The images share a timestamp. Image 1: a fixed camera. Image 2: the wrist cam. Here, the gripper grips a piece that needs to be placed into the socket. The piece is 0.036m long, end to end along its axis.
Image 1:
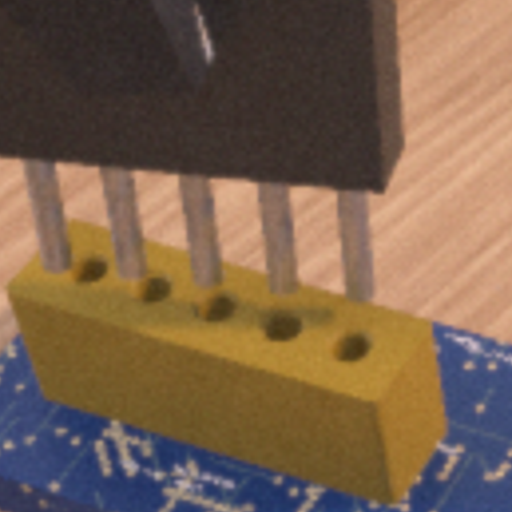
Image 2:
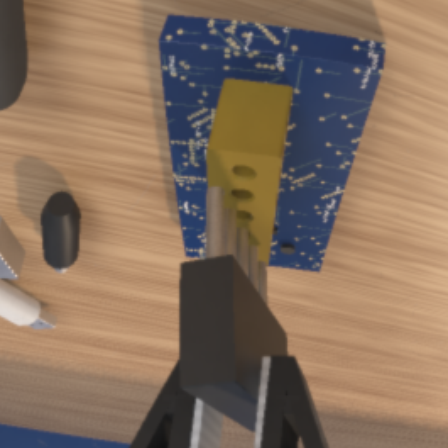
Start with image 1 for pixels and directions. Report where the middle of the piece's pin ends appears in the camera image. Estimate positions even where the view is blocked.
(208, 279)
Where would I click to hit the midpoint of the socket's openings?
(216, 305)
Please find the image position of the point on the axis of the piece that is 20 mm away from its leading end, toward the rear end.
(184, 106)
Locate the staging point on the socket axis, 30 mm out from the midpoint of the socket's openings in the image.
(154, 68)
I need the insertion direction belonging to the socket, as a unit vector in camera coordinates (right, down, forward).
[0.01, 0.64, 0.76]
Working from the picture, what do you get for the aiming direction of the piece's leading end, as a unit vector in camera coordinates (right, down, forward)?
[-0.04, 0.75, 0.67]
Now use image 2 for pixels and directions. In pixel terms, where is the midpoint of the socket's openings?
(241, 216)
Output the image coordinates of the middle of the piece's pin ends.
(239, 231)
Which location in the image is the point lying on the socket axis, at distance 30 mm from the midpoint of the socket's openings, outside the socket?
(219, 361)
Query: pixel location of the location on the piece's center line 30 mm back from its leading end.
(243, 380)
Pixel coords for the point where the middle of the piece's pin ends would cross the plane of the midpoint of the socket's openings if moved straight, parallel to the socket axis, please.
(242, 216)
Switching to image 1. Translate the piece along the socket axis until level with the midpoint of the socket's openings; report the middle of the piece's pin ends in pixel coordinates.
(215, 304)
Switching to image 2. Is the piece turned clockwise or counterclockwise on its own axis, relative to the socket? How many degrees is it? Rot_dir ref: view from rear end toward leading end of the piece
counterclockwise, 16°
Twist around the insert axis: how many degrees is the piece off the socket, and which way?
16°, counterclockwise
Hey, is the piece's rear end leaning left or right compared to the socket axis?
right
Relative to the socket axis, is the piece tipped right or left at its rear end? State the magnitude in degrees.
right, 9°
